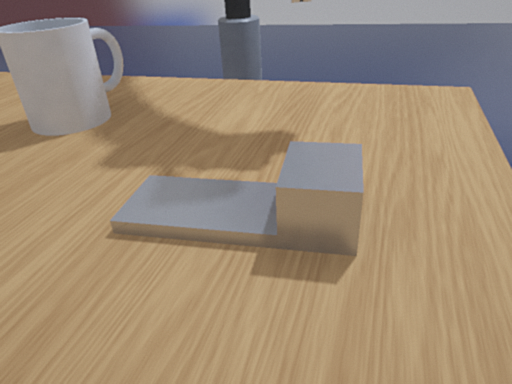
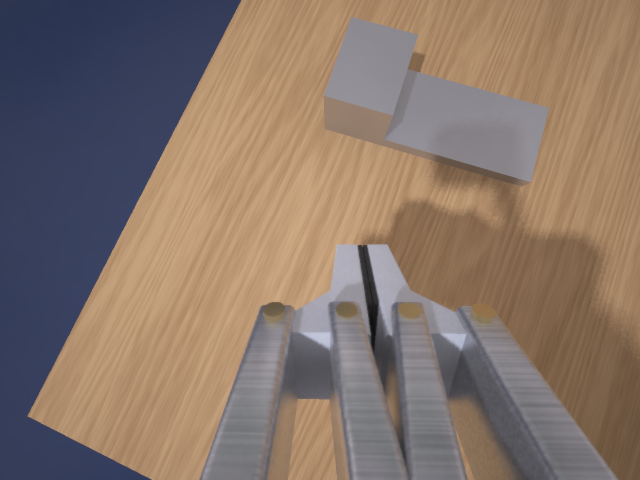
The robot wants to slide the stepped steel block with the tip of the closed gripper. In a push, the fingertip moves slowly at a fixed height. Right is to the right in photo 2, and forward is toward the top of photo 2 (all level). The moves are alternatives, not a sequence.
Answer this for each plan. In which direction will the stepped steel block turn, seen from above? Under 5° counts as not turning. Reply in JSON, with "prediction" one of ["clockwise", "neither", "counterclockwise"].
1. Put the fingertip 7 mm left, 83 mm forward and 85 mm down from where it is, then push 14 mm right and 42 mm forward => {"prediction": "clockwise"}
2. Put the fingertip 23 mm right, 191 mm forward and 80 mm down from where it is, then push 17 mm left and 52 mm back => {"prediction": "counterclockwise"}
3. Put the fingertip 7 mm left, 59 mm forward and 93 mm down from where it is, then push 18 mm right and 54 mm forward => {"prediction": "clockwise"}
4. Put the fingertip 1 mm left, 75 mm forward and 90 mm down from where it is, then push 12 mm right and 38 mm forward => {"prediction": "clockwise"}
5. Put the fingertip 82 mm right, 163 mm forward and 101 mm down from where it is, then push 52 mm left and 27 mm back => {"prediction": "counterclockwise"}
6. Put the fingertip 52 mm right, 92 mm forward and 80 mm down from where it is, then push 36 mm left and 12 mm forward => {"prediction": "clockwise"}
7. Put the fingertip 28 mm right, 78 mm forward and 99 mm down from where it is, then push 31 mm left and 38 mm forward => {"prediction": "clockwise"}
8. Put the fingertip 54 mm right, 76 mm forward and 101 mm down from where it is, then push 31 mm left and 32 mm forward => {"prediction": "clockwise"}
